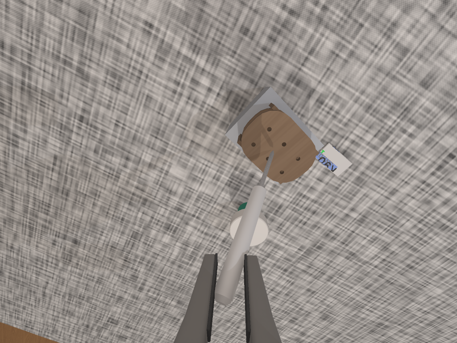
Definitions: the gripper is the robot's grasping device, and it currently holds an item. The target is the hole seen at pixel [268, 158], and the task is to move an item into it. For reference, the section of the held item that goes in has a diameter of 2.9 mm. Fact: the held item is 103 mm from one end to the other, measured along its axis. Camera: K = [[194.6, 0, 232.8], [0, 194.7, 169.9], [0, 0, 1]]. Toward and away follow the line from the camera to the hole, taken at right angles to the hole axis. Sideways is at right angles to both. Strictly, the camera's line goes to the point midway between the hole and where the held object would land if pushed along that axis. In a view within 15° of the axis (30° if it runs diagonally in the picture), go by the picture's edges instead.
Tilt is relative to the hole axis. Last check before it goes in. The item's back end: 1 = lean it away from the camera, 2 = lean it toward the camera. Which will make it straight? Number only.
2
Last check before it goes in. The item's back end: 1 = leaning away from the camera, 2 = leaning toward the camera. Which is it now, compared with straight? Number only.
1
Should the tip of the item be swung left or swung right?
It should be swung left.
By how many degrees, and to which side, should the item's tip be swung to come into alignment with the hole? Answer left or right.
23 degrees, left
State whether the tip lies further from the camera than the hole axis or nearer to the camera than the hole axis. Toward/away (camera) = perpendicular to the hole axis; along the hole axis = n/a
Nearer
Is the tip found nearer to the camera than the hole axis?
Yes
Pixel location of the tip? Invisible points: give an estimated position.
(273, 150)
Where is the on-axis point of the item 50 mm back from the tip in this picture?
(255, 201)
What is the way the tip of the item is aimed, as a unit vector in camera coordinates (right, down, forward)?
[0.34, -0.67, 0.66]
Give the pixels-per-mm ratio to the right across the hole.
1.3
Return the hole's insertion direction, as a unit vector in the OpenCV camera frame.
[0.07, -0.39, 0.92]
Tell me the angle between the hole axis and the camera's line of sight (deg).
20 degrees
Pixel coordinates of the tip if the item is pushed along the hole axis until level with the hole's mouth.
(272, 149)
